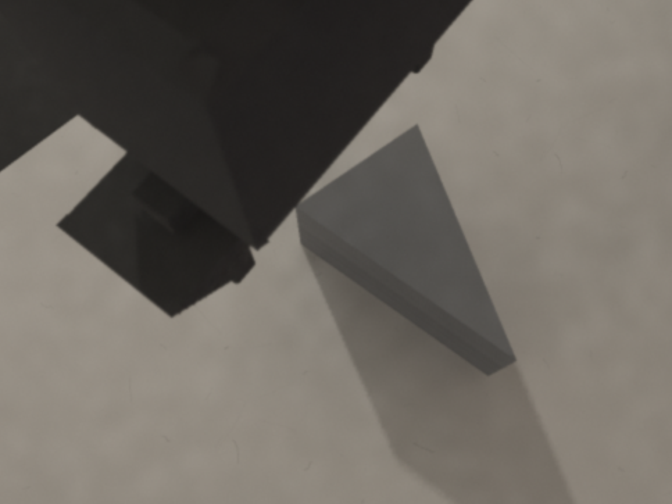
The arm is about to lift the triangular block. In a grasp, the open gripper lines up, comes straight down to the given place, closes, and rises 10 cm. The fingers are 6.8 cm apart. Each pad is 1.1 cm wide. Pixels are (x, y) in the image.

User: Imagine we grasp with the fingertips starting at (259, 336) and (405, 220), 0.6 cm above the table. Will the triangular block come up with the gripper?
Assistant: No
